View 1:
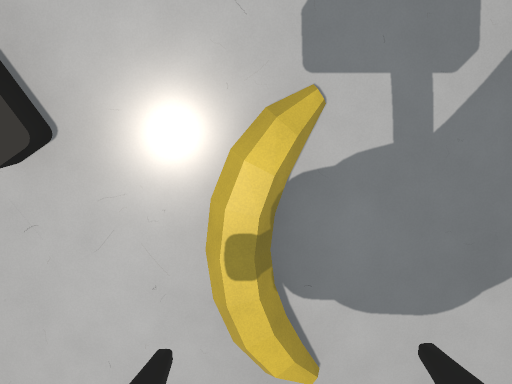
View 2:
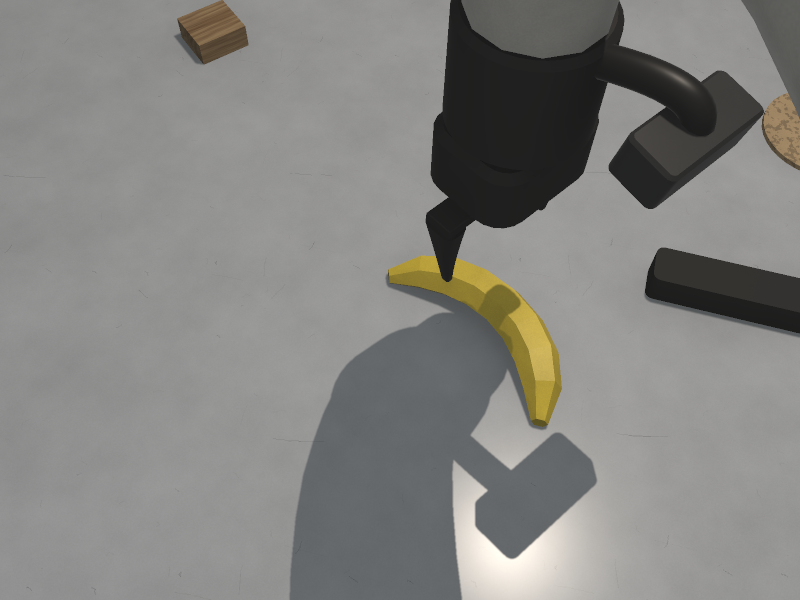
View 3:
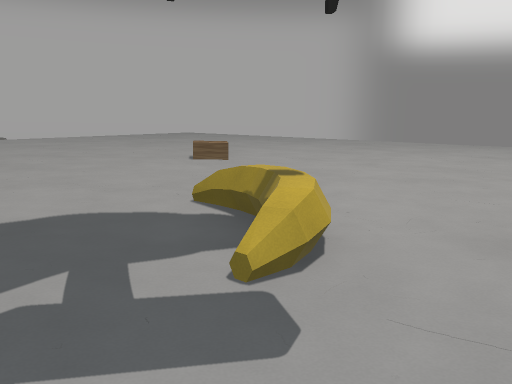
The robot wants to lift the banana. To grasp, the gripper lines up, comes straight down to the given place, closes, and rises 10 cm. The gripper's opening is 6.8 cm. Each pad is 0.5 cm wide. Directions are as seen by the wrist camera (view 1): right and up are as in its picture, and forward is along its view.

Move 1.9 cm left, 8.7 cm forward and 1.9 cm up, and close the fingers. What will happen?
It's held firmly, and lifts cleanly.
